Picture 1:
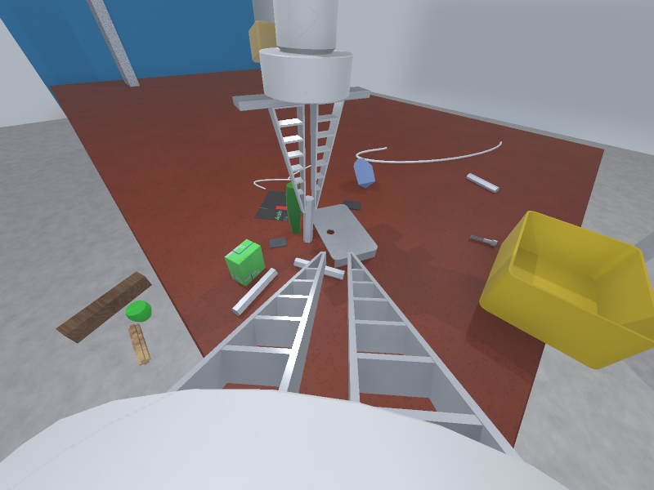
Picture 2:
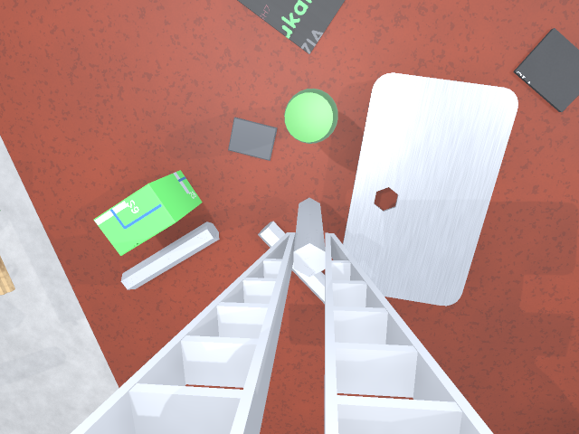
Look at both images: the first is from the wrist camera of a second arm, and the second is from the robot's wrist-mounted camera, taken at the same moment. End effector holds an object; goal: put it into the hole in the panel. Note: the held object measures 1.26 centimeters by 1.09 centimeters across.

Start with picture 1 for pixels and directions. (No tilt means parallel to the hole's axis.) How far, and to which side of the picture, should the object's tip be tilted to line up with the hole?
2° to the right
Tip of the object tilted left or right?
Left
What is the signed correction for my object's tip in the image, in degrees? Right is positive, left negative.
2°
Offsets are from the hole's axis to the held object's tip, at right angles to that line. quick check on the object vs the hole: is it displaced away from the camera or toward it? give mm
toward the camera, 23.2 mm
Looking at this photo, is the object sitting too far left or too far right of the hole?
It's sitting too far left.
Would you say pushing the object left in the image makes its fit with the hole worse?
Yes
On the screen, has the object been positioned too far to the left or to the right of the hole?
It has been positioned too far to the left.
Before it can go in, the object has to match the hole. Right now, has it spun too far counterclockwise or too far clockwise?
counterclockwise
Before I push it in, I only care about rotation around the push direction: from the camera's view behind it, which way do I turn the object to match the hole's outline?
Clockwise
